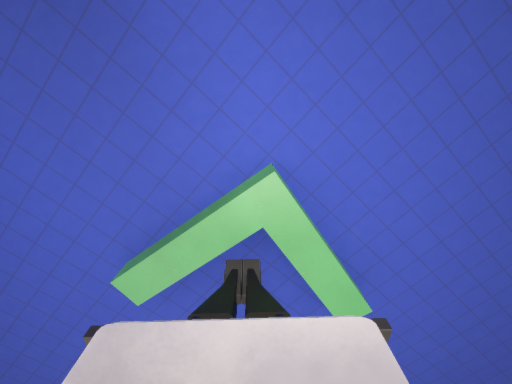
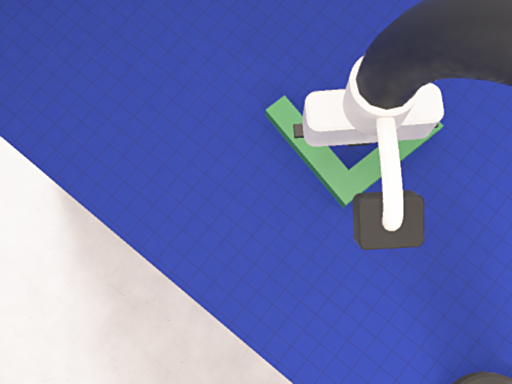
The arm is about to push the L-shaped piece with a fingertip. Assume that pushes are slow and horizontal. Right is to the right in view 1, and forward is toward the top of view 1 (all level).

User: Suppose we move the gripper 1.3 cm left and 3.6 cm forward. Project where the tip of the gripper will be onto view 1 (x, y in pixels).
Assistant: [219, 211]

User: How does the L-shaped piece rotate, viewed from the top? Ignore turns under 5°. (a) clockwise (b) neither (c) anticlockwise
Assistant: a
